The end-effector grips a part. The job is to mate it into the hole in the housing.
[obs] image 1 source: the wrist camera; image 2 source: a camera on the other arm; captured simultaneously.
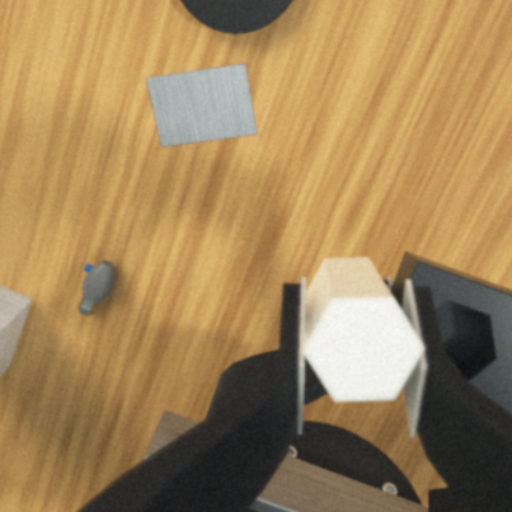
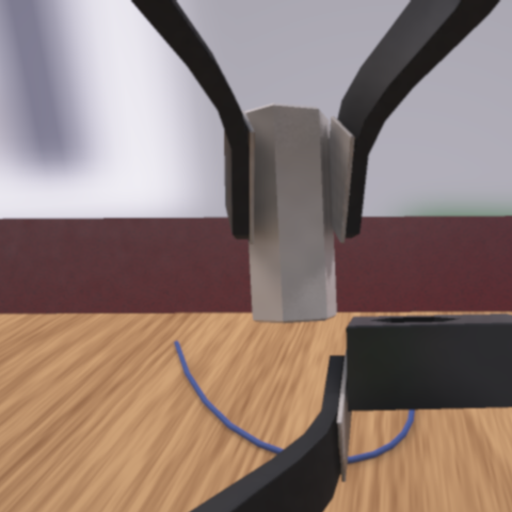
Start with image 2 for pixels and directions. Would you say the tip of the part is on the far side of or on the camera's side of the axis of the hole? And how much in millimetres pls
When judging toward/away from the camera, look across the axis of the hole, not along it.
3.2 mm to the far side
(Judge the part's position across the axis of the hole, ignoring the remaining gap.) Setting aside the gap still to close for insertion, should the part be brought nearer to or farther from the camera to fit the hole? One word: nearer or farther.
nearer
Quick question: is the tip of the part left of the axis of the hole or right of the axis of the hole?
Left
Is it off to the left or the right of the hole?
left
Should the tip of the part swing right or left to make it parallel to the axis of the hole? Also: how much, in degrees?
1° left
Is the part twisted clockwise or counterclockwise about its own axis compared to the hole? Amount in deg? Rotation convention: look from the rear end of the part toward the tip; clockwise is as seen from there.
22° counterclockwise
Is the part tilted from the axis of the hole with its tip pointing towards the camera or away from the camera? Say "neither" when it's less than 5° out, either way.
neither
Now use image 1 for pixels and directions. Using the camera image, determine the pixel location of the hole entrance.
x=454, y=343
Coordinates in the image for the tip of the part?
x=347, y=294
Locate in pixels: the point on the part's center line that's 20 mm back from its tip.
x=353, y=316
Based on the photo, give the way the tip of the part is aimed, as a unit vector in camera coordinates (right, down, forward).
[0.01, -0.12, 0.99]
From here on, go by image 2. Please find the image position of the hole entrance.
x=415, y=319
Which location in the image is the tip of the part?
x=296, y=319
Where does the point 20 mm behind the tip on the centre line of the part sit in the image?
x=291, y=223
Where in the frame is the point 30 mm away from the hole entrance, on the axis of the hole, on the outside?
x=412, y=172
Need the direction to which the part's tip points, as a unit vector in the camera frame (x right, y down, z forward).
[0.03, 1.00, 0.08]
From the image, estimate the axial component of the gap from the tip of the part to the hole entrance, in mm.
0.3
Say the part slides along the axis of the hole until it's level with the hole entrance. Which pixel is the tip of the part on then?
x=296, y=321
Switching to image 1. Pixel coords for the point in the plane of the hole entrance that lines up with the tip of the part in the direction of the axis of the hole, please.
x=347, y=294
